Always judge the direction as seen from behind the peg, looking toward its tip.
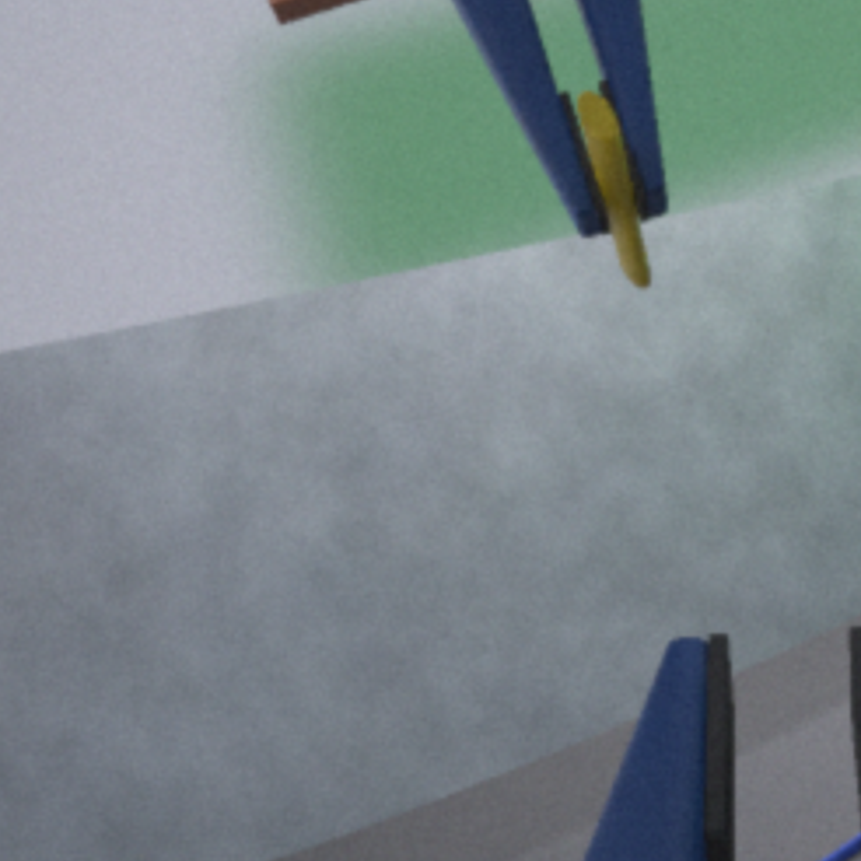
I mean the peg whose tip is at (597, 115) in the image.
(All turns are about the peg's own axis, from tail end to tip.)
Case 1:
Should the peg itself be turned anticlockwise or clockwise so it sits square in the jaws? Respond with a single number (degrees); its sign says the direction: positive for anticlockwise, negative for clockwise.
10.9

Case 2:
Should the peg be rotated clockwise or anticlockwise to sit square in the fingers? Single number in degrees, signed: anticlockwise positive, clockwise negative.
10.9
